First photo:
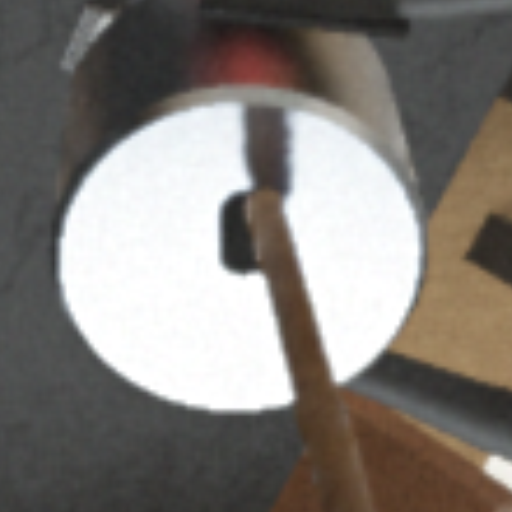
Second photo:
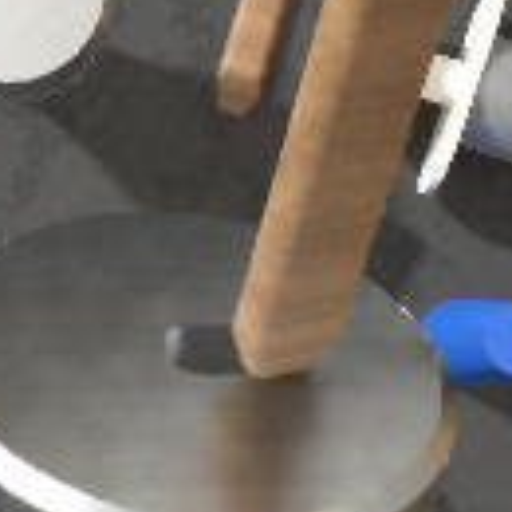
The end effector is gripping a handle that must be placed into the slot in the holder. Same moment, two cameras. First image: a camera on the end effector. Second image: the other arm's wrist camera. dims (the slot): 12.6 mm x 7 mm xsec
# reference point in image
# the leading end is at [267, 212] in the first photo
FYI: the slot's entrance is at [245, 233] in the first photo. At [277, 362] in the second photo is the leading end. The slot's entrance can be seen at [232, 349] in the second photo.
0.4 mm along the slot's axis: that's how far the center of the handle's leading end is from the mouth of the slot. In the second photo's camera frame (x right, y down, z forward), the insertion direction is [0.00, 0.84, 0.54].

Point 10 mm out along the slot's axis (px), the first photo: [249, 277]
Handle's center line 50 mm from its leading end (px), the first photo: [329, 443]
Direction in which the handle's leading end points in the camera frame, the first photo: [0.00, -0.40, 0.92]
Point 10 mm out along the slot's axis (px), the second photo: [247, 255]
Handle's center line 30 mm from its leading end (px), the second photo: [370, 61]
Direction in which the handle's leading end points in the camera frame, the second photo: [-0.08, 0.81, 0.58]
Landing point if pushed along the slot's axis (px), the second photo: [276, 366]
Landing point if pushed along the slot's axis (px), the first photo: [267, 210]
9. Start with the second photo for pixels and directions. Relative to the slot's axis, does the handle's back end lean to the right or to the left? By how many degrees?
Right, 5 deg
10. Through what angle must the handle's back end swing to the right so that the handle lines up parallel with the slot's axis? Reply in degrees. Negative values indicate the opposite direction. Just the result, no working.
-5
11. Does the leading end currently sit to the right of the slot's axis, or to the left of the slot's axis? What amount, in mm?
Right, 3.9 mm
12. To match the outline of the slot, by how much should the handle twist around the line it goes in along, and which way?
Clockwise, 20°.
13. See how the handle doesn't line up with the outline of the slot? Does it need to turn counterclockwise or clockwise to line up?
clockwise
